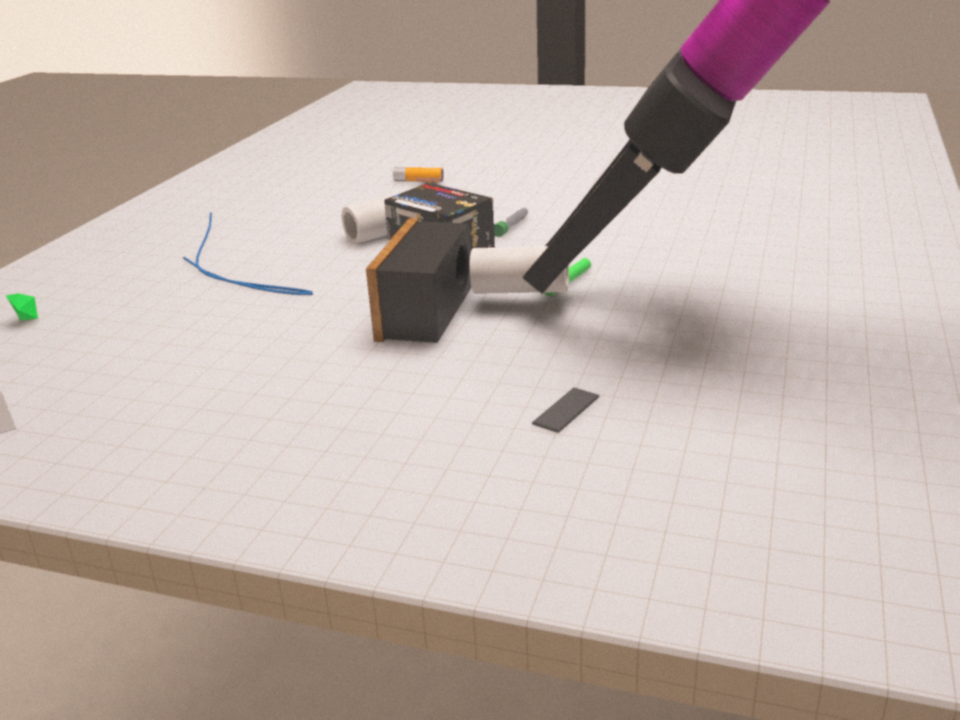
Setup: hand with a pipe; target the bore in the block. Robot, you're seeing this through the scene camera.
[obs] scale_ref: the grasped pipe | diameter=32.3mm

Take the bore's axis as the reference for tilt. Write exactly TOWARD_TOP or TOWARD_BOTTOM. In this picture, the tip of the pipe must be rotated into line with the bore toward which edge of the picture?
TOWARD_TOP
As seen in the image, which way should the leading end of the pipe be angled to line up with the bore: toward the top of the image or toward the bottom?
top
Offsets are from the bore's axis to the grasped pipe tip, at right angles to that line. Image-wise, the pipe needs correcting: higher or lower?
Higher
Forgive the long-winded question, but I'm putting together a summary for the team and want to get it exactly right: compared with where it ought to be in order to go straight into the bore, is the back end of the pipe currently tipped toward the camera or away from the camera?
Away
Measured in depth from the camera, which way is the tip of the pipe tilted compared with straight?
Toward the camera
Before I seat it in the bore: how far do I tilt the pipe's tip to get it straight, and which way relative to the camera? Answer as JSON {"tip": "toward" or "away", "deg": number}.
{"tip": "away", "deg": 4}
